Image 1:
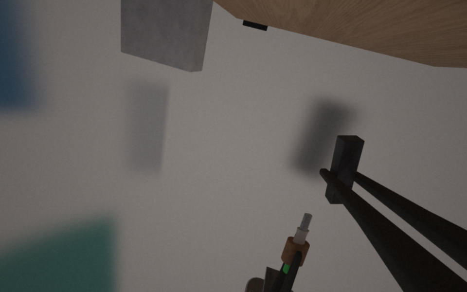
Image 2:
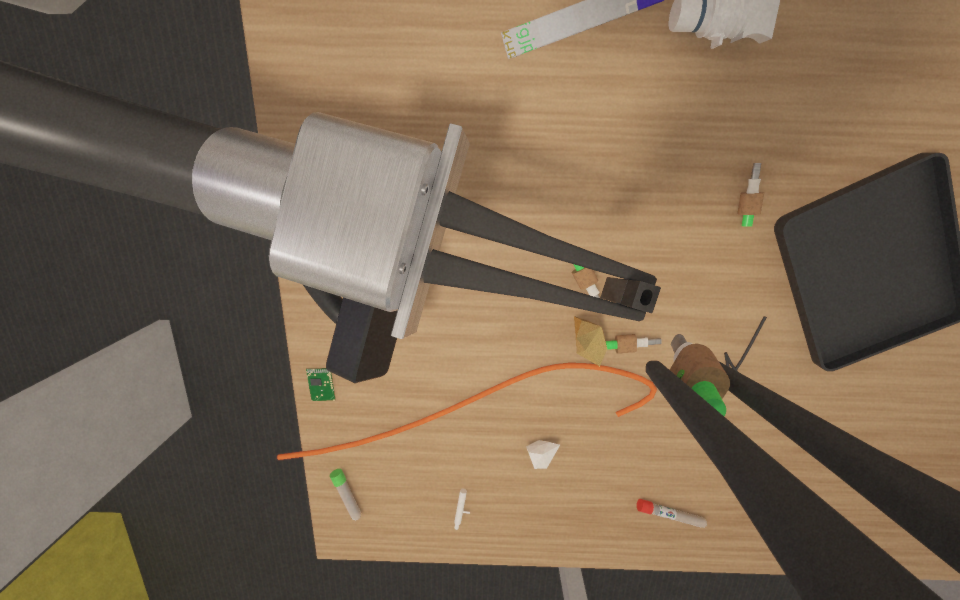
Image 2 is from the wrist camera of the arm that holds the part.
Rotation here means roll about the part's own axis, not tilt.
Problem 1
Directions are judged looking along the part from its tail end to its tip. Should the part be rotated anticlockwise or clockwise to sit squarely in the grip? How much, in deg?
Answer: anticlockwise, 19.8 deg

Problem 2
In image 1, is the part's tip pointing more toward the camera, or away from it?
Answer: toward

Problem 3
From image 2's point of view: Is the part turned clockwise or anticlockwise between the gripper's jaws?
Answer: clockwise

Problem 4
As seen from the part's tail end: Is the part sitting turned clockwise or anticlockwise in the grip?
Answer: clockwise
